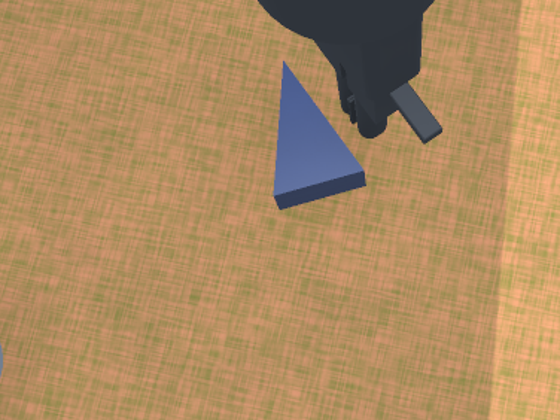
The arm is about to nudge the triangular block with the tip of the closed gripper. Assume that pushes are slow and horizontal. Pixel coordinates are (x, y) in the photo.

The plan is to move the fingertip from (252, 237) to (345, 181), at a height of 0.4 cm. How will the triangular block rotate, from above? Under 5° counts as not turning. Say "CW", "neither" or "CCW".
CCW

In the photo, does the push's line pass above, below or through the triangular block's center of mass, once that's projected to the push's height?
Below it

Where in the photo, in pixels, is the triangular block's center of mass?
(309, 150)

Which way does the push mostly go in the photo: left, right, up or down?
right
